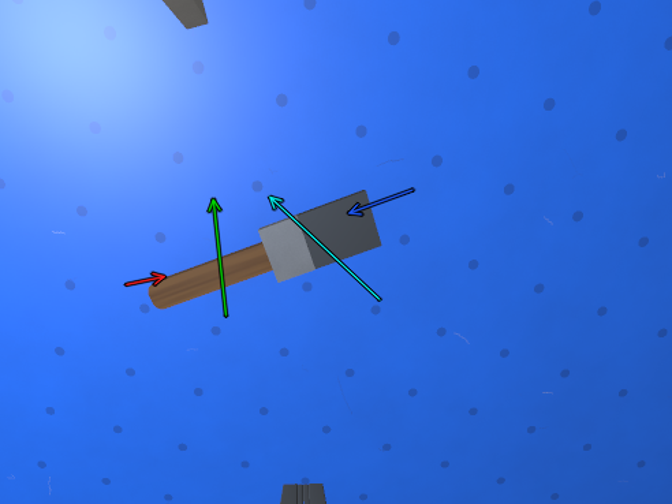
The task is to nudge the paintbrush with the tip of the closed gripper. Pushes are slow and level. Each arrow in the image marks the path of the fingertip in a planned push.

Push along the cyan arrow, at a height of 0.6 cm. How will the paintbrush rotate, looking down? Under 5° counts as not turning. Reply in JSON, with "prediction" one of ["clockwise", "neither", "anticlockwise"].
{"prediction": "anticlockwise"}
